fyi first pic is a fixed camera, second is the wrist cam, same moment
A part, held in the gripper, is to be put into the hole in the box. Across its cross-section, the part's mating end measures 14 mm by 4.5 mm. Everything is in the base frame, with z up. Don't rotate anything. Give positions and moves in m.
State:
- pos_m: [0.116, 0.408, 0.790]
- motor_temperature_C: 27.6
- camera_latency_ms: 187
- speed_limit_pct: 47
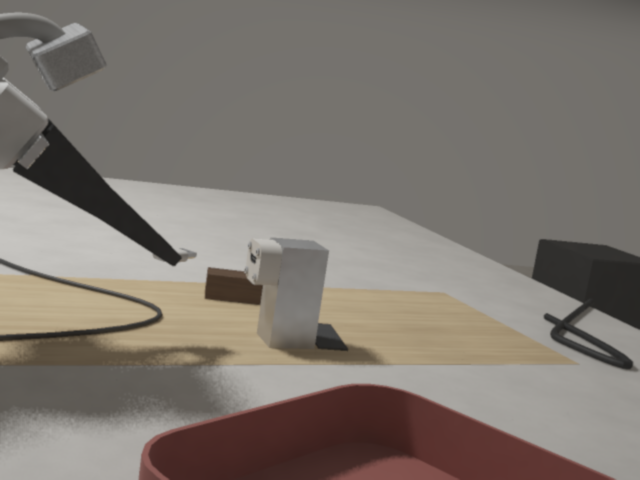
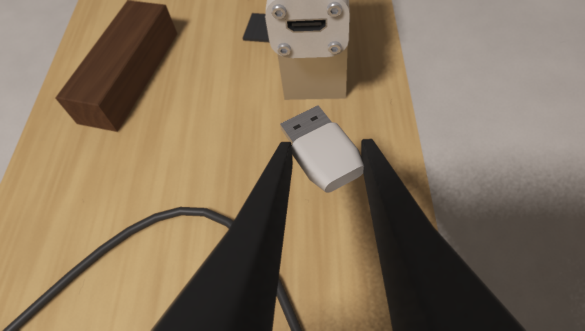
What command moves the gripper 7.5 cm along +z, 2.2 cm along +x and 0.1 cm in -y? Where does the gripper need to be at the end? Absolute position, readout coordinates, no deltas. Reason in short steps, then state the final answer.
Now at [0.116, 0.408, 0.790]
Move by [0.022, -0.001, 0.075]
x: 0.116 + 0.022 = 0.138
y: 0.408 - 0.001 = 0.407
z: 0.790 + 0.075 = 0.865
So: [0.138, 0.407, 0.865]
